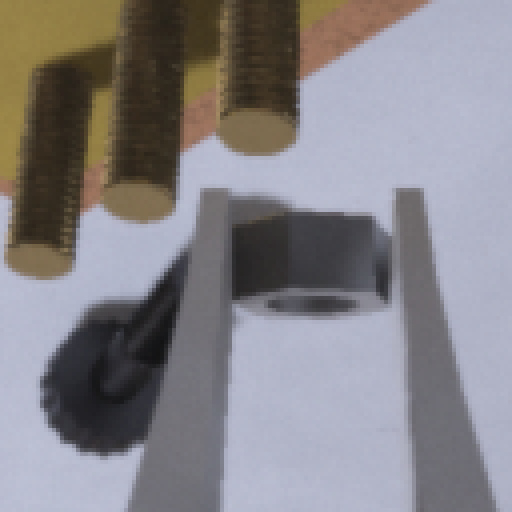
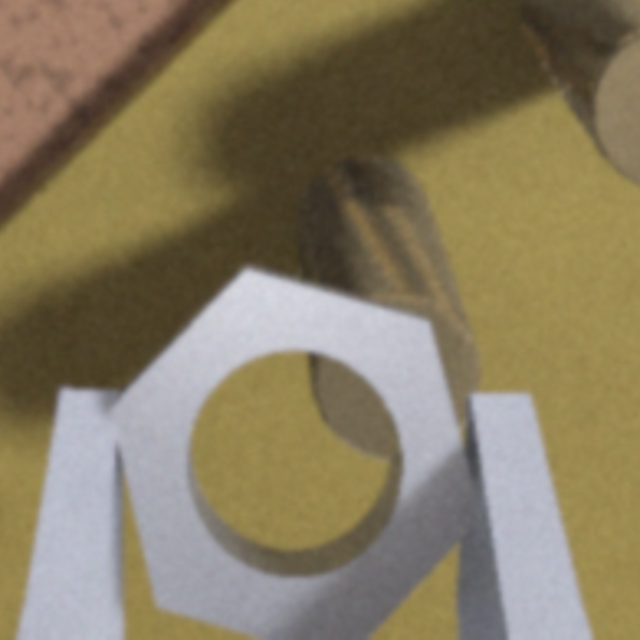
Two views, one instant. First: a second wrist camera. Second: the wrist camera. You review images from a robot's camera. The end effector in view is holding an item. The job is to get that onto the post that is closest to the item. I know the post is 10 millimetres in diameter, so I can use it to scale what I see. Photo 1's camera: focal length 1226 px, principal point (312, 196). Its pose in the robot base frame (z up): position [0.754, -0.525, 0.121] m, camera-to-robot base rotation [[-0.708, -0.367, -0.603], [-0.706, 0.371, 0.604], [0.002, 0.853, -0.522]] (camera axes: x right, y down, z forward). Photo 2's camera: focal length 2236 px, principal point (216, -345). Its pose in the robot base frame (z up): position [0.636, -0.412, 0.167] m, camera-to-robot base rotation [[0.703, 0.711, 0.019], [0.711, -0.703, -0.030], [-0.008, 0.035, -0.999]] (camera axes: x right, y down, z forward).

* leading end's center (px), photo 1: (312, 230)
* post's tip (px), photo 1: (257, 135)
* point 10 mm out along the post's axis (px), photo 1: (255, 209)
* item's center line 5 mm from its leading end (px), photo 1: (312, 273)
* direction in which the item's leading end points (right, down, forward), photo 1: [0.00, -0.96, 0.28]
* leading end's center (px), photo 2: (290, 442)
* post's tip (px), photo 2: (396, 380)
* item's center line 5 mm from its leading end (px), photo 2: (293, 453)
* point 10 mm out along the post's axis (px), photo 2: (410, 448)
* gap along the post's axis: 12 mm
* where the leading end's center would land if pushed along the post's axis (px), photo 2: (285, 360)
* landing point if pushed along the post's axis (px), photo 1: (312, 140)

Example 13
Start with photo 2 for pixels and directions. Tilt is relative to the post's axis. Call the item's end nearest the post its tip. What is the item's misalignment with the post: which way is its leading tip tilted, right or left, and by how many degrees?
Left, 2.0 degrees

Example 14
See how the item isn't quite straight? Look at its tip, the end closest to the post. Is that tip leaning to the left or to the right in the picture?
Left

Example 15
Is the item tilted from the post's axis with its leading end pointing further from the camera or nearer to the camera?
further

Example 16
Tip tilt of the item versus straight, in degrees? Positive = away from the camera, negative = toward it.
+15.0°

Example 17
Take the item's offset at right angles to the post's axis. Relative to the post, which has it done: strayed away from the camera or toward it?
toward

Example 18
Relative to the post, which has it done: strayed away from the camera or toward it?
toward

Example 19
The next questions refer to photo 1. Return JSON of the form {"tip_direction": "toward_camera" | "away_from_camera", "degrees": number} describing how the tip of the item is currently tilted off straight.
{"tip_direction": "toward_camera", "degrees": 15.1}

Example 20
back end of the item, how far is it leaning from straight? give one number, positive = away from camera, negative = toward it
+15.1°
